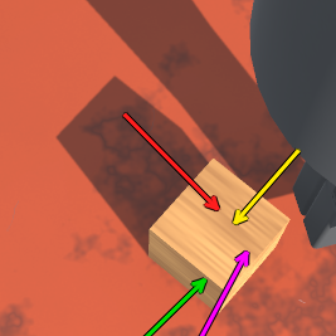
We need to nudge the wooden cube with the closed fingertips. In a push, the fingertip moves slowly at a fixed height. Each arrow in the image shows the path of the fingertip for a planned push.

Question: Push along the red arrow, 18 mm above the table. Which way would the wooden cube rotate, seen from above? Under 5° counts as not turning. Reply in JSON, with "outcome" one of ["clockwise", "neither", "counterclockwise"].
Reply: {"outcome": "clockwise"}
